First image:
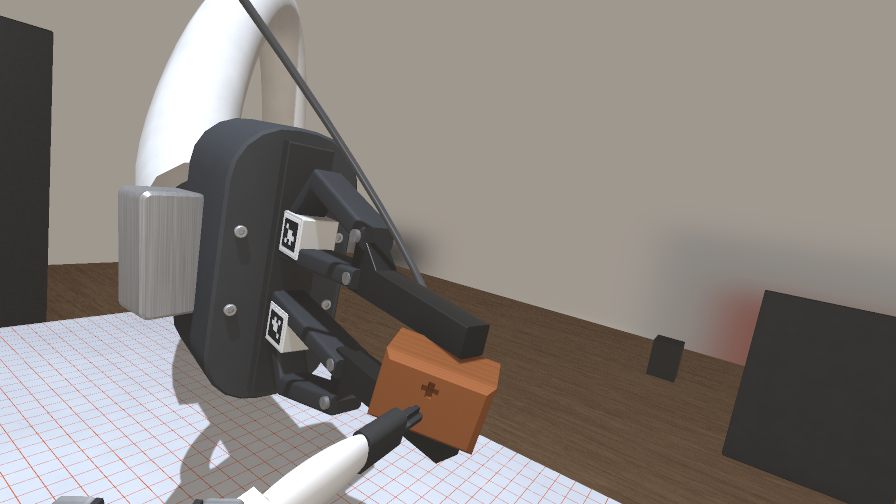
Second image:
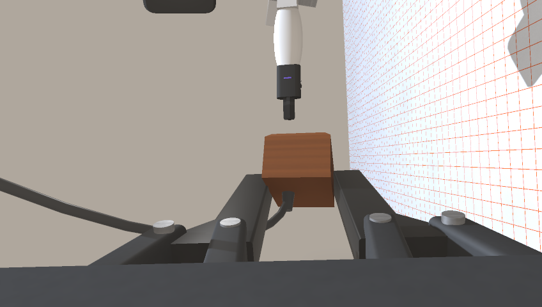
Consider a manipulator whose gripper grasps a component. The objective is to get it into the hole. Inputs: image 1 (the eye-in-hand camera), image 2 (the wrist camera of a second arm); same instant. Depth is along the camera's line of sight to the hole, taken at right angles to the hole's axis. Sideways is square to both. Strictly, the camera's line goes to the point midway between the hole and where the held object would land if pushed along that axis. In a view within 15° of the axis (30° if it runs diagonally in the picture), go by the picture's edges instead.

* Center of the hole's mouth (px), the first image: x=429, y=390
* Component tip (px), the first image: x=416, y=412
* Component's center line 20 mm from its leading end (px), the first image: x=357, y=453
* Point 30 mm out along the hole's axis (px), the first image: x=395, y=469
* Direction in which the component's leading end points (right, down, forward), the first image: [0.49, -0.08, 0.87]
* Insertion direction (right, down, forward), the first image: [0.17, -0.21, 0.96]
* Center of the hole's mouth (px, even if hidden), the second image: x=290, y=149
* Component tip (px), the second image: x=289, y=119
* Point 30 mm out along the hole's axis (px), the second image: x=293, y=79
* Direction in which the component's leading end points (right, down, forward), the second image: [0.01, 1.00, -0.08]
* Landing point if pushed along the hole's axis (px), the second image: x=287, y=149
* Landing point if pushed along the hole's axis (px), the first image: x=428, y=386
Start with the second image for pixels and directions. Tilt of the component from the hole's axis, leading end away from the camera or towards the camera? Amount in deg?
20° away
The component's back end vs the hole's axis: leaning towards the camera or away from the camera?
Towards
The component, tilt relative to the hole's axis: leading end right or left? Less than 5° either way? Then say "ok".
ok
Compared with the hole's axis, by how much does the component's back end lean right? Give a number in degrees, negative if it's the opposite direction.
-3
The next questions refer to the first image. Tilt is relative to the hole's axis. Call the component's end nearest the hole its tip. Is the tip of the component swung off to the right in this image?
Yes.
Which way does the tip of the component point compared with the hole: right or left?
Right
